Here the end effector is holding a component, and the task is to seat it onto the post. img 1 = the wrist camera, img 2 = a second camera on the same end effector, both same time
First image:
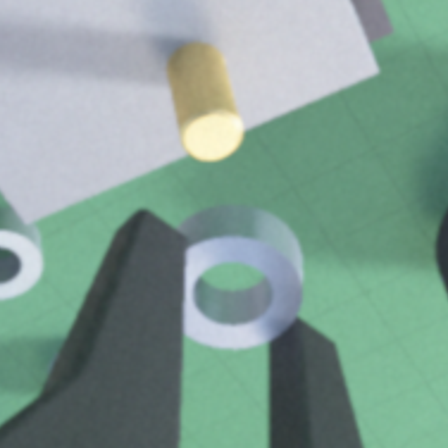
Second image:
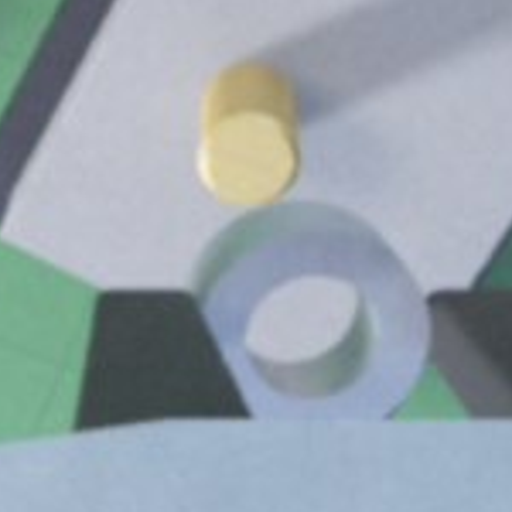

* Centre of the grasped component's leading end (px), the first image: (232, 259)
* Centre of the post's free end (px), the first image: (211, 137)
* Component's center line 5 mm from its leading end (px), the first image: (232, 288)
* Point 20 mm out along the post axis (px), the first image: (237, 250)
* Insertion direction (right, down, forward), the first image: [-0.16, -0.67, 0.72]
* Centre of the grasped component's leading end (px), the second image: (292, 303)
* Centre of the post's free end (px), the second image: (249, 162)
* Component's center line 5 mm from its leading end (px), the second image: (309, 332)
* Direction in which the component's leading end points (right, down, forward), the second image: [0.05, -0.29, 0.96]
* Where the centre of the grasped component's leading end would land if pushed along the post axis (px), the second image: (285, 180)
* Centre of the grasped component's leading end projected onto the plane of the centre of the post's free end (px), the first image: (201, 119)
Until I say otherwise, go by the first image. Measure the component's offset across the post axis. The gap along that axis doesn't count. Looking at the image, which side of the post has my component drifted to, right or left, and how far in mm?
Left, 0.7 mm
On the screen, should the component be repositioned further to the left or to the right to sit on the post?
It should be repositioned further to the right.
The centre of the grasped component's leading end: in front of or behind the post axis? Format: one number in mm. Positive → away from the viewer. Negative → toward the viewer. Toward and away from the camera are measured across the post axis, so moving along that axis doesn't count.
-2.9
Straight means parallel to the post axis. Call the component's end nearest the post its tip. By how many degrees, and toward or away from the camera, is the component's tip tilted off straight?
8 degrees, away from the camera.
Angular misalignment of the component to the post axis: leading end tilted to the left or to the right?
Right
